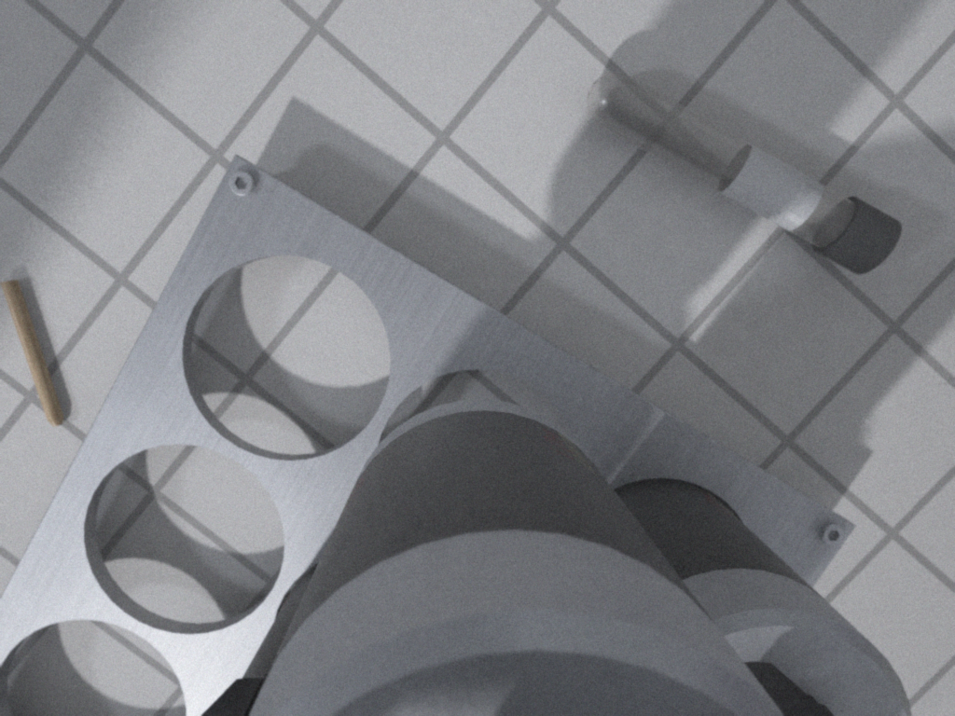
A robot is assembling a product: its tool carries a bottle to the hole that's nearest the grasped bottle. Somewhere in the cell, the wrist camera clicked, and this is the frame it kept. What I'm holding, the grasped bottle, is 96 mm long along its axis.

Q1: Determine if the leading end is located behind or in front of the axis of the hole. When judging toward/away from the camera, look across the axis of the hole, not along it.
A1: In front

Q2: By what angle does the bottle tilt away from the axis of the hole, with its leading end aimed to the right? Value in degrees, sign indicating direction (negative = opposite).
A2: -2

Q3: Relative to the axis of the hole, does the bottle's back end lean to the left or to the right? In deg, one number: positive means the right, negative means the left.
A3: 2

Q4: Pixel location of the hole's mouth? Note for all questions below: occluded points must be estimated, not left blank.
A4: (476, 469)

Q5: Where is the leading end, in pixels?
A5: (478, 522)

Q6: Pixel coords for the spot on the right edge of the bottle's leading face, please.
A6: (594, 518)

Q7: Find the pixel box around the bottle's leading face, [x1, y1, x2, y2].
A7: [360, 408, 594, 632]

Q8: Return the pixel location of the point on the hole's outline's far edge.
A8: (478, 564)

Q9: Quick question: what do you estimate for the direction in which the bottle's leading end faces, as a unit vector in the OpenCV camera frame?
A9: [-0.04, -0.13, 0.99]

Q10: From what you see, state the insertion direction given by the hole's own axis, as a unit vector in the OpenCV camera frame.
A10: [-0.01, -0.13, 0.99]

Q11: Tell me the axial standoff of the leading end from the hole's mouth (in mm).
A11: 42.0

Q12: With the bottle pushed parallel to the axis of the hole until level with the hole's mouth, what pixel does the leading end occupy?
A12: (476, 462)

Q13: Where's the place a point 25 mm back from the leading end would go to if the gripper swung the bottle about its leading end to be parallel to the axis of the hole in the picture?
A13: (479, 581)

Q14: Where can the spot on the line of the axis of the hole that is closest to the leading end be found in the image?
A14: (477, 531)

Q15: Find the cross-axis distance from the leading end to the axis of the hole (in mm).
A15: 1.9
